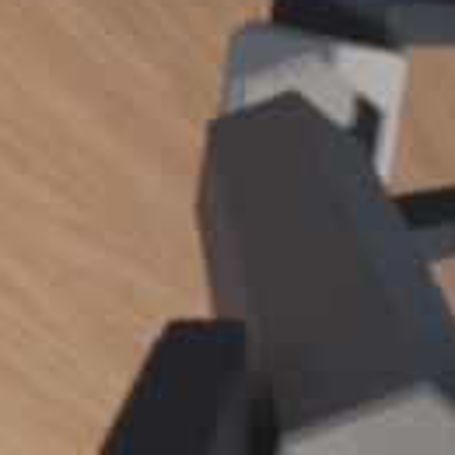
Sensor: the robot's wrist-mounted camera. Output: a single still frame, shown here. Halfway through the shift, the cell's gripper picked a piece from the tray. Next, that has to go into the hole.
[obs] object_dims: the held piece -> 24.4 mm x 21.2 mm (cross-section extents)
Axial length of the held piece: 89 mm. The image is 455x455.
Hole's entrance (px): (303, 141)
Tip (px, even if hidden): (277, 174)
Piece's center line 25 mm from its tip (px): (300, 239)
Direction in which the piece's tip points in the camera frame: [-0.12, -0.45, 0.88]
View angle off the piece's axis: 19°
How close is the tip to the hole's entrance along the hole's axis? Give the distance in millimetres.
Hard to tell when looking along the axis: roughly 3 to 26 mm. A side view would settle it.
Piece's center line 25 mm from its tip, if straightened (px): (264, 207)
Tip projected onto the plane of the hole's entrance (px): (286, 150)
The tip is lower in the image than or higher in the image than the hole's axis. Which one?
Lower
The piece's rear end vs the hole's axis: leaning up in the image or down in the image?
Down
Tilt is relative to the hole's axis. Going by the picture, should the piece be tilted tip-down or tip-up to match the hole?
tip-down
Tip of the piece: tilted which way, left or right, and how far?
10° to the left
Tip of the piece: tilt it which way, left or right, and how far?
10° to the right
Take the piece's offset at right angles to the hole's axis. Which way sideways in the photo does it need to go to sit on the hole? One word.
right
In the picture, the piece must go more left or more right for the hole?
More right
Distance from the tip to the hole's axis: 2.8 mm
